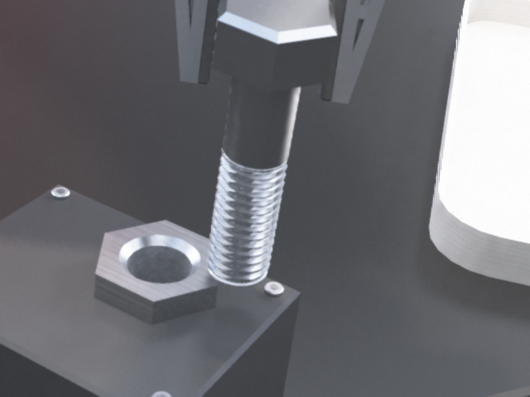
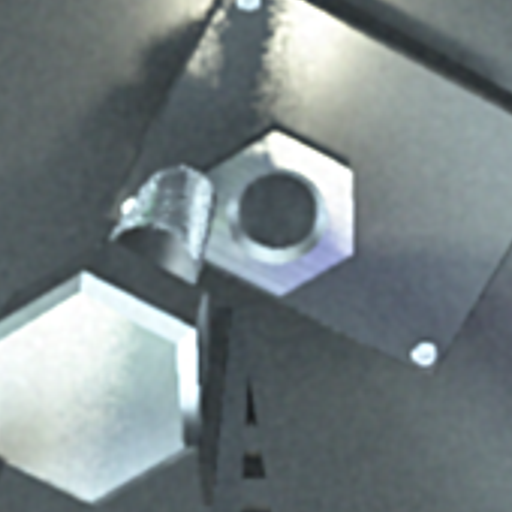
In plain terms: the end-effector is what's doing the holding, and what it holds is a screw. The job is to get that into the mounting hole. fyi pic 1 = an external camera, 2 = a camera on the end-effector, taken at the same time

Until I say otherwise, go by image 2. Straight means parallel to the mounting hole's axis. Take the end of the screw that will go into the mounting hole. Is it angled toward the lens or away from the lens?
Away from the lens

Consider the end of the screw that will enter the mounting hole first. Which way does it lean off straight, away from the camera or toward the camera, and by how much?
Away from the camera, 3°

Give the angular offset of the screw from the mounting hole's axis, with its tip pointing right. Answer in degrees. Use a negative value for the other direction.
+2

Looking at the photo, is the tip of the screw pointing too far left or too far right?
It's pointing too far right.

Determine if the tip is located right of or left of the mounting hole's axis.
left
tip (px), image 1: x=237, y=268
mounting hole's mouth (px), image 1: x=159, y=258
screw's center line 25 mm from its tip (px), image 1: x=249, y=188
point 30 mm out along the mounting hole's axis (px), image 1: x=167, y=158
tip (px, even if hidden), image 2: x=178, y=203
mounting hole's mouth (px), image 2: x=277, y=215
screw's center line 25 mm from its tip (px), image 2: x=157, y=247
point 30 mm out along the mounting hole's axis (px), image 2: x=276, y=281
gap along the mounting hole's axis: 2.2 mm
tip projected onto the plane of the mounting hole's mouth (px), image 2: x=180, y=199
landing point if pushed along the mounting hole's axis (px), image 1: x=236, y=275
